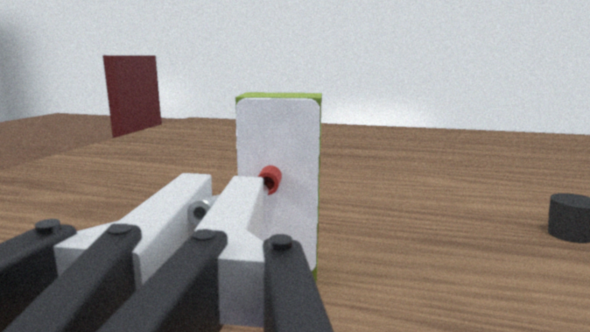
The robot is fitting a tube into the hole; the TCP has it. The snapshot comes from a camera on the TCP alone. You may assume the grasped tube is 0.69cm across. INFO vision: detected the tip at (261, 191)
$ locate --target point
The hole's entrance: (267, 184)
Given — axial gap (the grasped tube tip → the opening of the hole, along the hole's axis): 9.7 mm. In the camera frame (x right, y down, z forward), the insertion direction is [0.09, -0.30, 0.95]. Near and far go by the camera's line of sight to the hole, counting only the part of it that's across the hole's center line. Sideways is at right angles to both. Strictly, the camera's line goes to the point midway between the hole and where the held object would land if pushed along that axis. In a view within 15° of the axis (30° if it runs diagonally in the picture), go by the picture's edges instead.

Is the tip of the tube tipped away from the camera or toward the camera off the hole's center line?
away
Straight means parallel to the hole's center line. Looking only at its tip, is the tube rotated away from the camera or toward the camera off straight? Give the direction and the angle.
Away from the camera, 13°
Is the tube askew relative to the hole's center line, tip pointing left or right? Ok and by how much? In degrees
right, 7°
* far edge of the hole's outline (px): (263, 190)
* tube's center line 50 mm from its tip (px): (240, 198)
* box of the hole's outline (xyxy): [259, 176, 274, 191]
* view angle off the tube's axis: 10°
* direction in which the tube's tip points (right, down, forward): [0.10, -0.04, 0.99]
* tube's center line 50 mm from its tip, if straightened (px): (241, 232)
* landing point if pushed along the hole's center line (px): (264, 185)
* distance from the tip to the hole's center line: 1.7 mm
